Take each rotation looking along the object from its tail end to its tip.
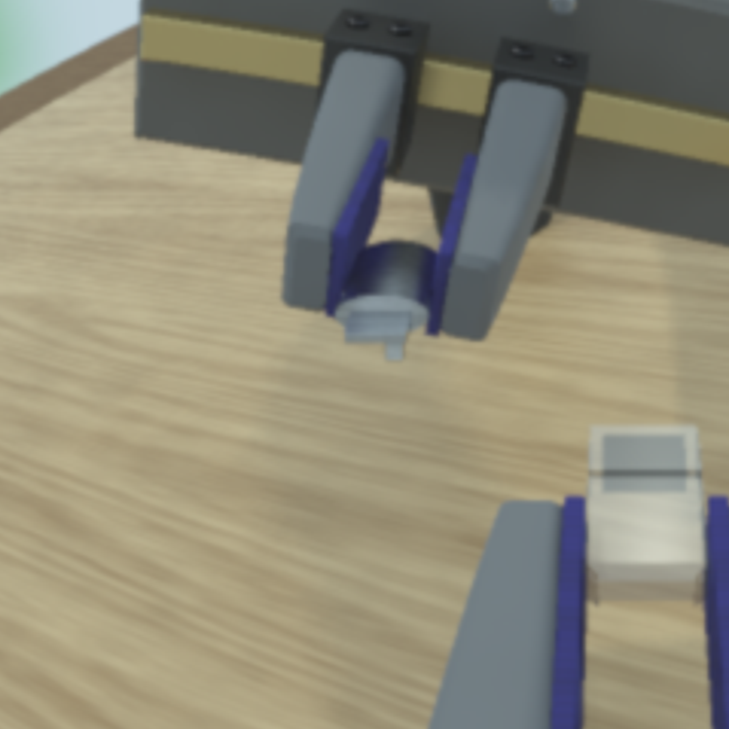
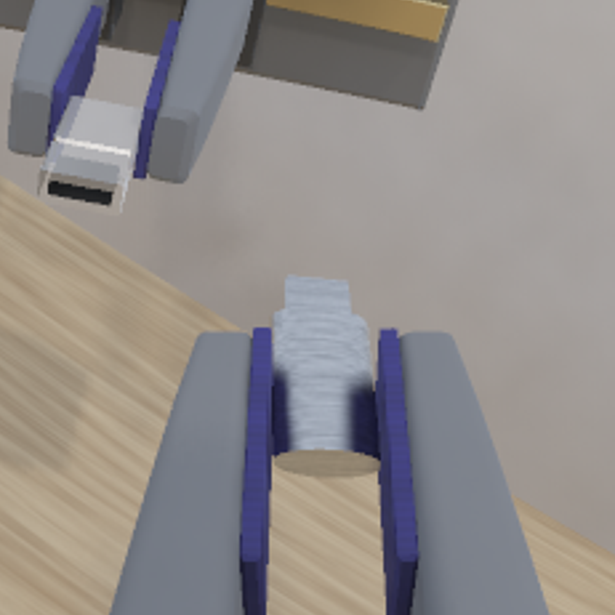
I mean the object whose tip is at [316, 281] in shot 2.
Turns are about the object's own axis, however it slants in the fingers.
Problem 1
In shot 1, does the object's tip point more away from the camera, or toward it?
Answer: Toward
